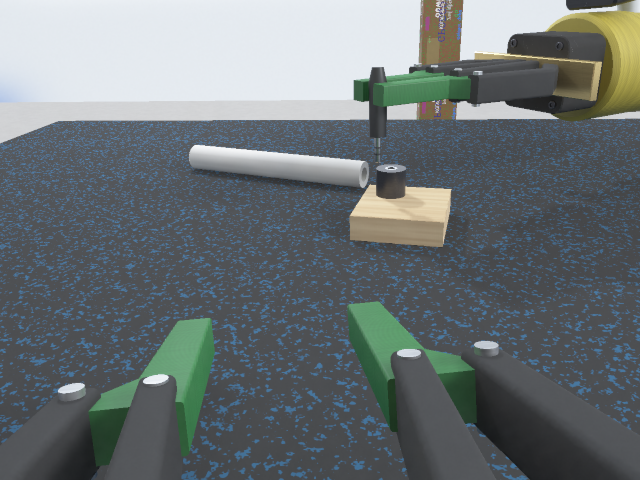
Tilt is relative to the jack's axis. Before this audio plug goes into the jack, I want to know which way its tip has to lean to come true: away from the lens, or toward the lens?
Away from the lens
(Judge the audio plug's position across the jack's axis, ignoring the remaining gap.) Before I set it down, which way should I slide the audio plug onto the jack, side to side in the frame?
Right
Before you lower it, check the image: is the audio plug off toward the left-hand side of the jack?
Yes
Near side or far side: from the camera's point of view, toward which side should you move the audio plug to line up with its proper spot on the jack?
Far side
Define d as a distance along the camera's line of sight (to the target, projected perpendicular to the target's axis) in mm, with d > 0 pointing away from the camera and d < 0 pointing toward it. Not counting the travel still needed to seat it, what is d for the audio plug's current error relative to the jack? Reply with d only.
-5
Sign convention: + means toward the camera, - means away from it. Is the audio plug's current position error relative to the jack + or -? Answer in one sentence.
The error is +.
